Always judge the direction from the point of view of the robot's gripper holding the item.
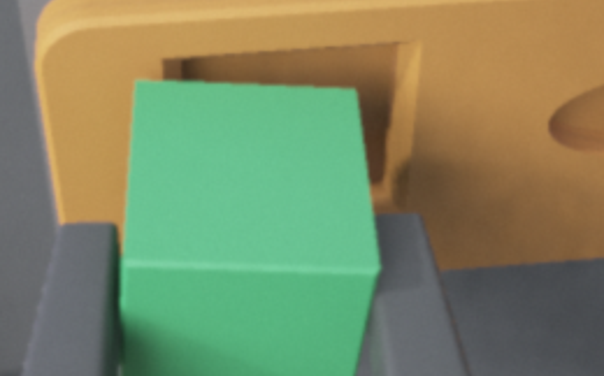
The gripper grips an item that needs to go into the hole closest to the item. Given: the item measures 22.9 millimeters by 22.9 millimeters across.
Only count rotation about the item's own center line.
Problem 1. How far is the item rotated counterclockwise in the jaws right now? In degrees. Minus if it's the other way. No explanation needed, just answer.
-5

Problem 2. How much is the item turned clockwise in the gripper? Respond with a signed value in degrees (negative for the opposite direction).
5
